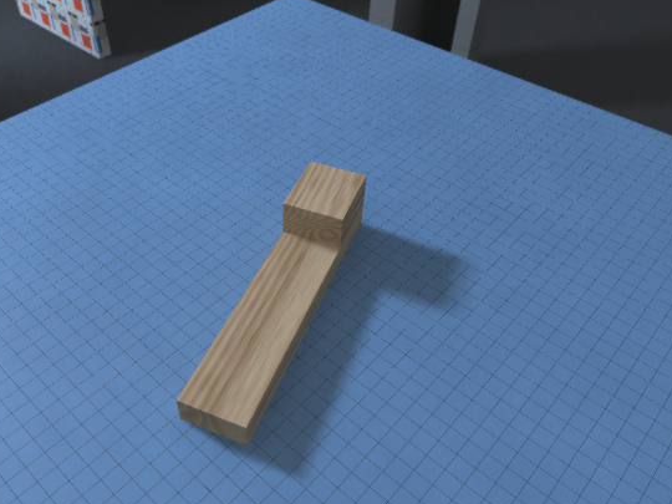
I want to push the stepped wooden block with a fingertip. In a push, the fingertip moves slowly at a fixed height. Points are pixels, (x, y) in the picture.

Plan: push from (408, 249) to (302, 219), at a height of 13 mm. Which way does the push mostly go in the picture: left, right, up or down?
left

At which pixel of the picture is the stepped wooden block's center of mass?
(294, 272)

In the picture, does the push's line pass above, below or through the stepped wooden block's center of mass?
Above it

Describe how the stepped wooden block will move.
It slides, and turns counterclockwise by about 25° (seen from above).
